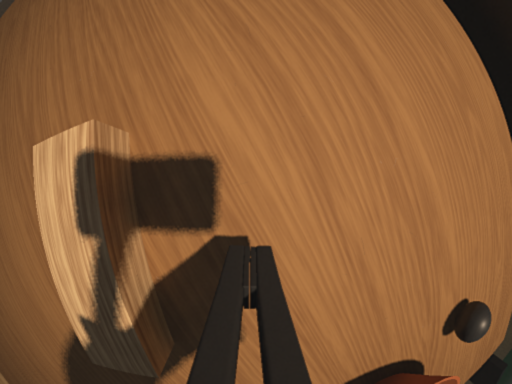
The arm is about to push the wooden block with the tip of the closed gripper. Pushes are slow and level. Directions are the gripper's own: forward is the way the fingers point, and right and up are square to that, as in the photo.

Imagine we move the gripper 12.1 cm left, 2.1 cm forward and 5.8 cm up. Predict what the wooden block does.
It slides, and turns counterclockwise by about 30° (seen from above).

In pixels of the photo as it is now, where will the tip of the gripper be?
(52, 134)

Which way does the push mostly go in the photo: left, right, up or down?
left

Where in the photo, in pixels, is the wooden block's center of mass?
(95, 260)

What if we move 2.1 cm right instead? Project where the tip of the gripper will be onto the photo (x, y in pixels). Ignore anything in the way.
(296, 257)
